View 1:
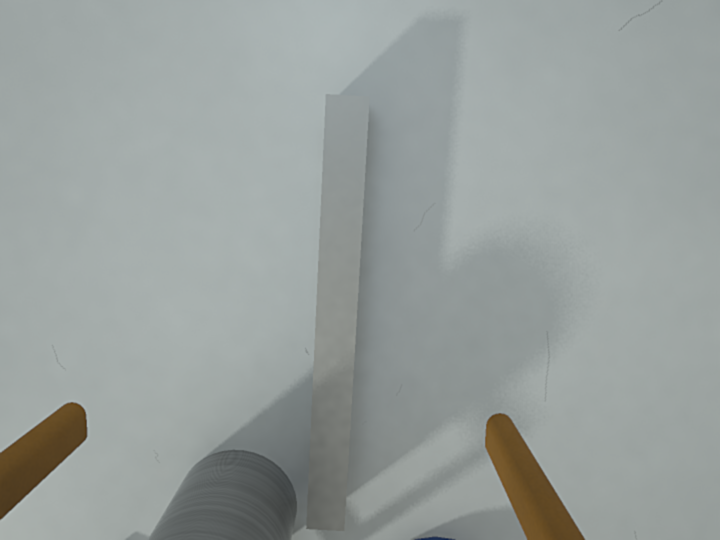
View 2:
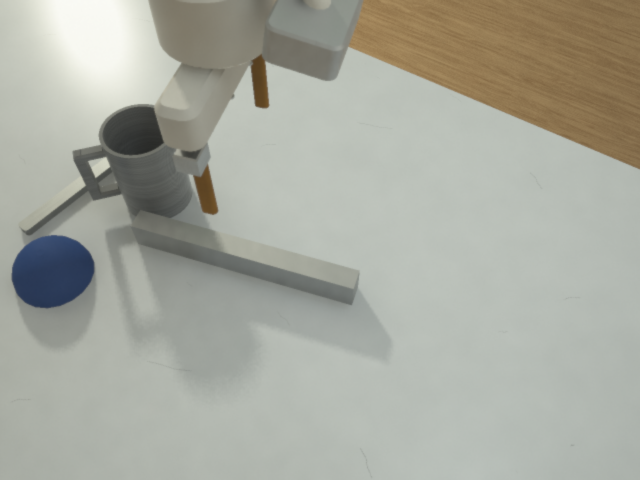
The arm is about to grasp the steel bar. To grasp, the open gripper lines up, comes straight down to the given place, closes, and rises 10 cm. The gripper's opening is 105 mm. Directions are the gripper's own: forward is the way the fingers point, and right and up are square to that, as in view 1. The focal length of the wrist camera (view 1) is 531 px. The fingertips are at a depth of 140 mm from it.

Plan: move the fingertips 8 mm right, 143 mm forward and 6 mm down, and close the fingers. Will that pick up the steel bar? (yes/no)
yes

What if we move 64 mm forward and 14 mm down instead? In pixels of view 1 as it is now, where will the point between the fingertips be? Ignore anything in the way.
(309, 386)

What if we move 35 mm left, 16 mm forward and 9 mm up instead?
(175, 371)

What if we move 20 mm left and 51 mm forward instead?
(249, 361)
